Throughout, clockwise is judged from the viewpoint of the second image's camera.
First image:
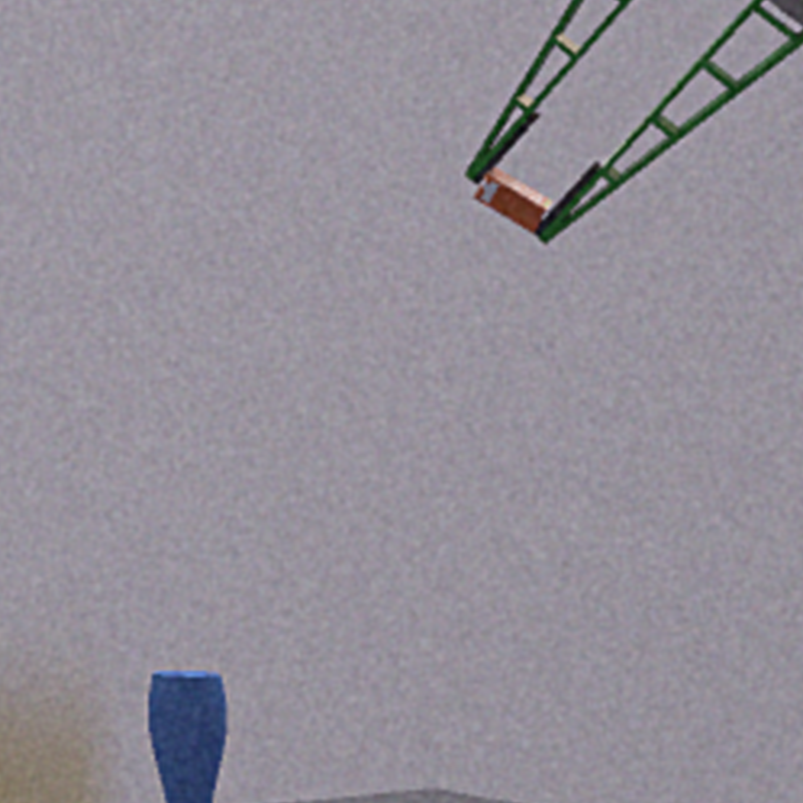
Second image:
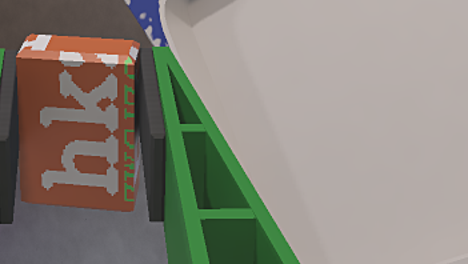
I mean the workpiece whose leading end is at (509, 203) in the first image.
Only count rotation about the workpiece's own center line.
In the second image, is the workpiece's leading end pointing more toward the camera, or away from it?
away
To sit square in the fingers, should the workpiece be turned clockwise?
no
